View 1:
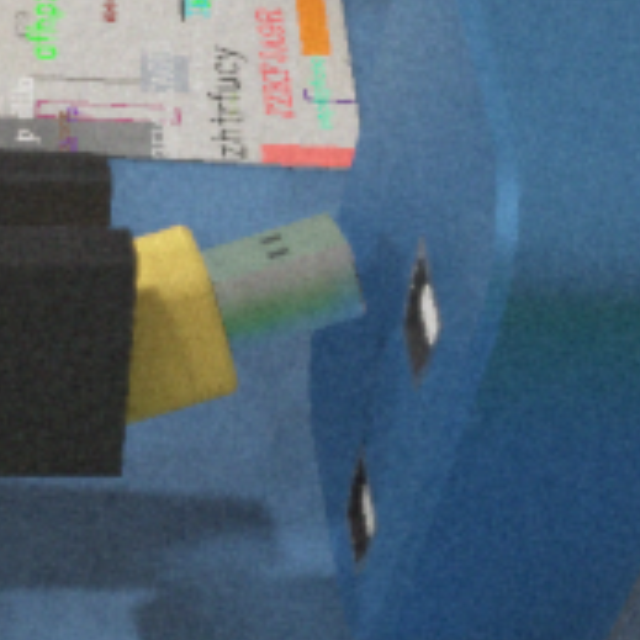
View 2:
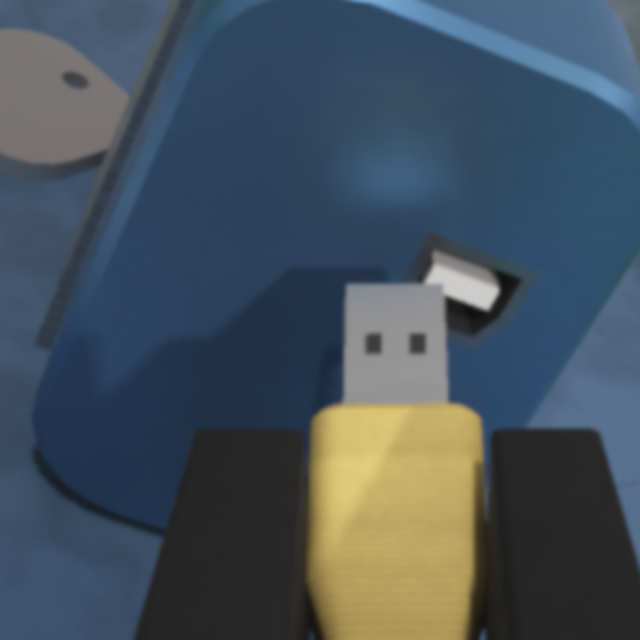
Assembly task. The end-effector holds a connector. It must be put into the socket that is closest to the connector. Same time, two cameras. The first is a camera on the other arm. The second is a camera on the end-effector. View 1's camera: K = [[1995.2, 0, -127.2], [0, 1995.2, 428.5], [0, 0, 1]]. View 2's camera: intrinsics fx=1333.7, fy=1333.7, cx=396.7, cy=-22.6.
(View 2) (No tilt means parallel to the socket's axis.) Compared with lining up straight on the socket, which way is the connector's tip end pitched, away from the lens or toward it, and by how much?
Toward the lens, 19°
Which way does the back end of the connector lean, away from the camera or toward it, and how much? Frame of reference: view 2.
Away from the camera, 19 degrees.
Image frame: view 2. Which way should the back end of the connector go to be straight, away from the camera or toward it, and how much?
Toward the camera, 19 degrees.
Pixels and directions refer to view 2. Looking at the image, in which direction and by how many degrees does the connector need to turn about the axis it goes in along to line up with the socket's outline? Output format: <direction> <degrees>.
clockwise 24
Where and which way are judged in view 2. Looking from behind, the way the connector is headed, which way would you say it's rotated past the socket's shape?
Counterclockwise.
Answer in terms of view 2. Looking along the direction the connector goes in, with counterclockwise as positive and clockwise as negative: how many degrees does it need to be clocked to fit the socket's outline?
-24°
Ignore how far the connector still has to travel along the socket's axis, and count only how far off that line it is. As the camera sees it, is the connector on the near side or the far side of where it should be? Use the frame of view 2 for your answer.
the near side
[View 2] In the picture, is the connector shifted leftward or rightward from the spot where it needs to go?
It's shifted leftward.
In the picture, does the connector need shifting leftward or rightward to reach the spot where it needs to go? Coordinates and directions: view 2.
It needs shifting rightward.
